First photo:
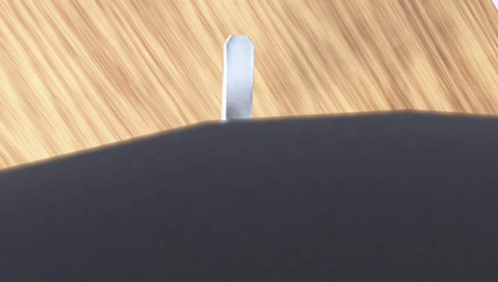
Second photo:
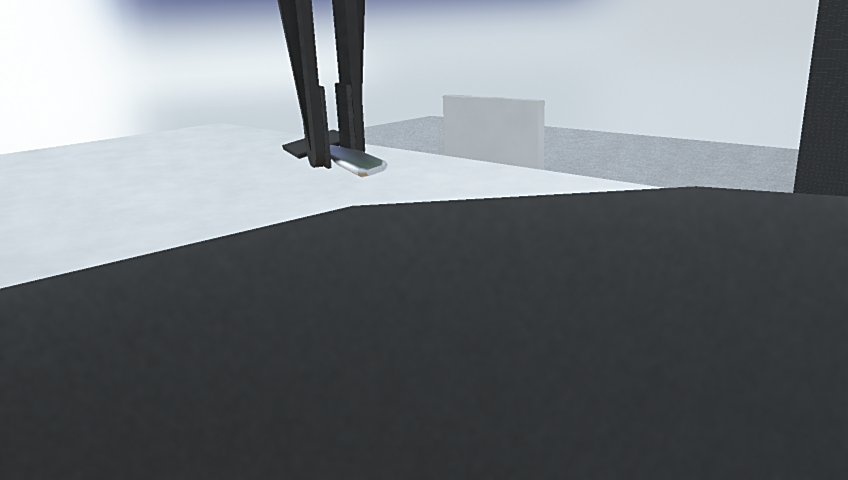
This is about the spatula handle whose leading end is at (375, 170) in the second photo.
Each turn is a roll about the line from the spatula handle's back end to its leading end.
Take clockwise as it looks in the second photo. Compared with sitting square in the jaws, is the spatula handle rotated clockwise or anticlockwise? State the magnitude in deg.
11 degrees anticlockwise

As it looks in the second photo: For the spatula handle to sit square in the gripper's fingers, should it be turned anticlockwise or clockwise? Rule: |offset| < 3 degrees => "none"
clockwise

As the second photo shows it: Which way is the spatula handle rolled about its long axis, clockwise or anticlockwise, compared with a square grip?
anticlockwise
